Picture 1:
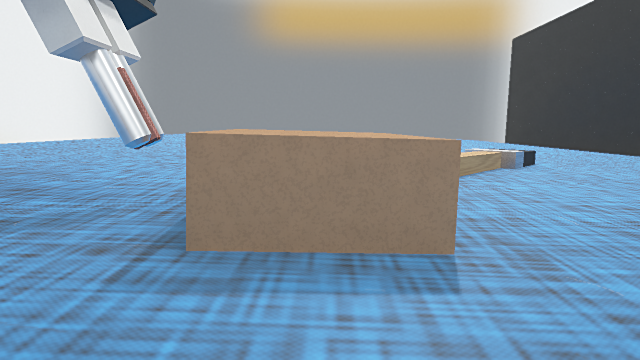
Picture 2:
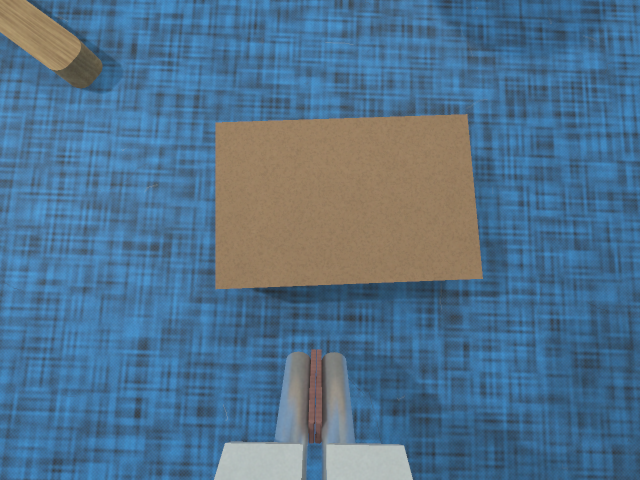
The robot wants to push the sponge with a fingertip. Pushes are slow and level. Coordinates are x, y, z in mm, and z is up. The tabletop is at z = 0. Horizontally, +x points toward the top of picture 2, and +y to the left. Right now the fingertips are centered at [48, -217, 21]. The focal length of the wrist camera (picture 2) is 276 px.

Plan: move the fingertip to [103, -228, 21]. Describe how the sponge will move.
It slides along with almost no turn.

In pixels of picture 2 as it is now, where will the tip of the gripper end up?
[344, 207]

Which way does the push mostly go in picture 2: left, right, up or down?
up

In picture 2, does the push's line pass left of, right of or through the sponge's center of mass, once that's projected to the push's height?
Through it
